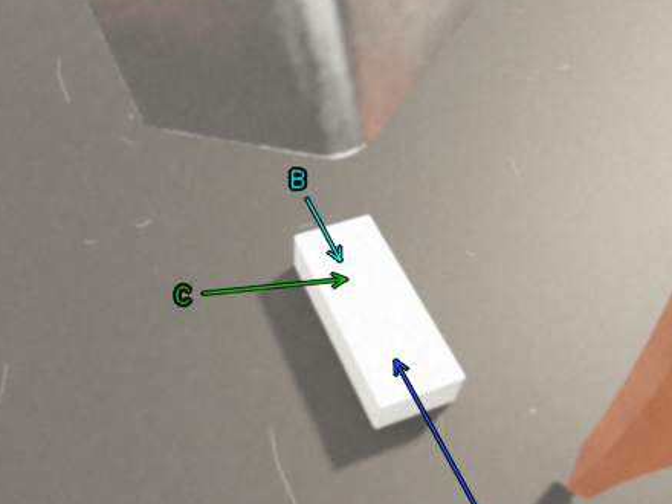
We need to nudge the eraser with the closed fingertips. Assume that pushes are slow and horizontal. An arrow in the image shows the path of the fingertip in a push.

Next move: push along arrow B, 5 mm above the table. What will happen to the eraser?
It slides along with almost no turn.
